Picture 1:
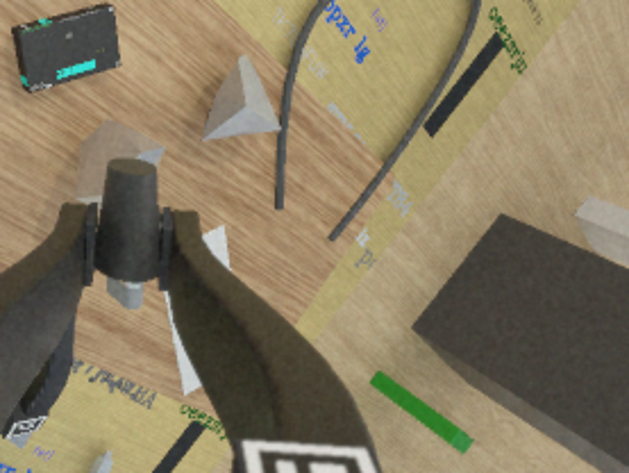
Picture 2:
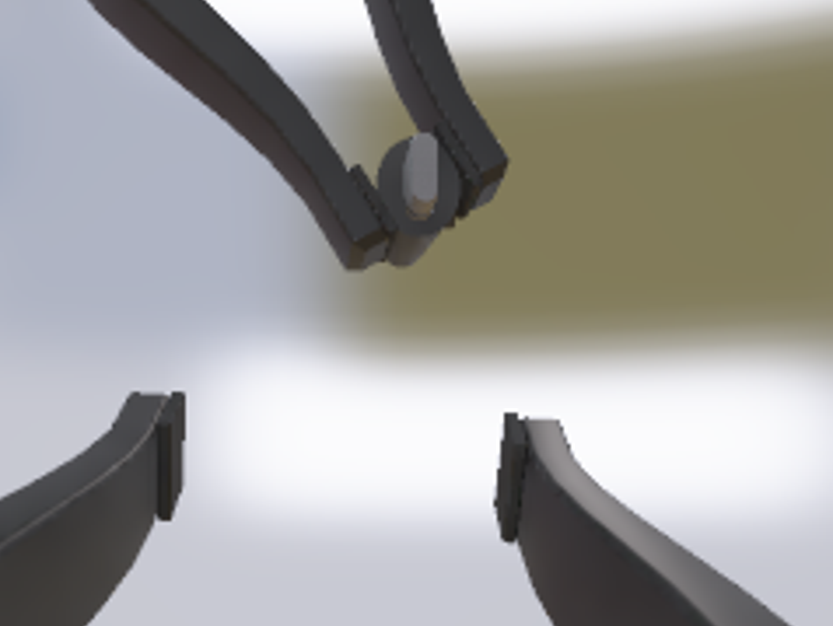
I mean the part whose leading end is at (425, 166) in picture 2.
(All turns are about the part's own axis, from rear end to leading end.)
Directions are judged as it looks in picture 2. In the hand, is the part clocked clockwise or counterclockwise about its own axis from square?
Clockwise
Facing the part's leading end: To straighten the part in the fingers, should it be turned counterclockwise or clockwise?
Counterclockwise
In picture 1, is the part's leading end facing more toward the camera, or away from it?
Away
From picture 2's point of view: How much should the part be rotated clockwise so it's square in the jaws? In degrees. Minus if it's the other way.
-31
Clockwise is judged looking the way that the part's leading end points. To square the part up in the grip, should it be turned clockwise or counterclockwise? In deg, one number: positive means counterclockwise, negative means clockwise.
-31
